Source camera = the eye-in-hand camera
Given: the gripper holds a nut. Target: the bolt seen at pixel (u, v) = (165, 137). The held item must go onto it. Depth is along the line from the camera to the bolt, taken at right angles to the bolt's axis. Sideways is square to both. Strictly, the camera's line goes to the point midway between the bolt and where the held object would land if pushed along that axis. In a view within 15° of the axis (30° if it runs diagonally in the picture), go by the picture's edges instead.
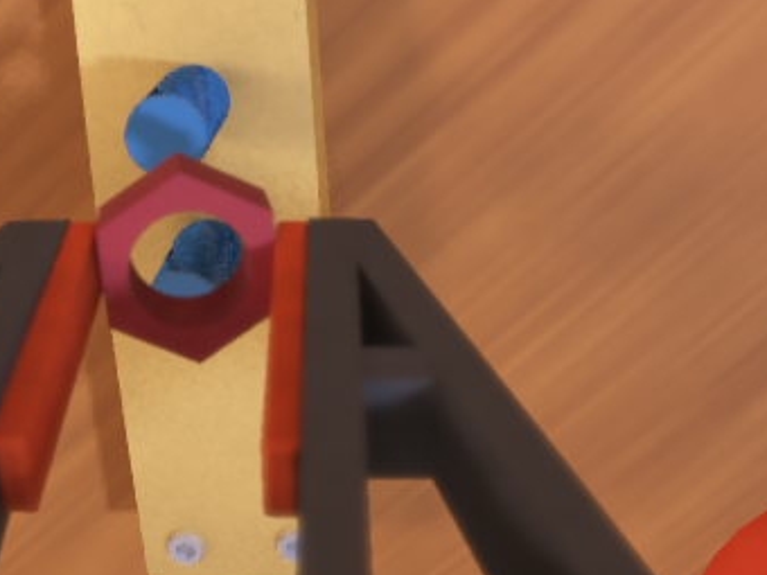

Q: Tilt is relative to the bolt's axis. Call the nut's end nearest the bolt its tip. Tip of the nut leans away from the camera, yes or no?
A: Yes
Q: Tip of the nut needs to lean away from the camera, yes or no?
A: No
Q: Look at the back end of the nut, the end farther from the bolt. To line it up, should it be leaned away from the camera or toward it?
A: Away
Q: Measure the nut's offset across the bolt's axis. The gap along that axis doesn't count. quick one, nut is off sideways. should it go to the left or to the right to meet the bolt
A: to the left
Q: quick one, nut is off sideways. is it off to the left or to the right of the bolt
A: to the right
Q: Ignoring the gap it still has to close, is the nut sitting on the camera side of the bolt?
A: No
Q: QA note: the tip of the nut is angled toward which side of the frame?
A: Left
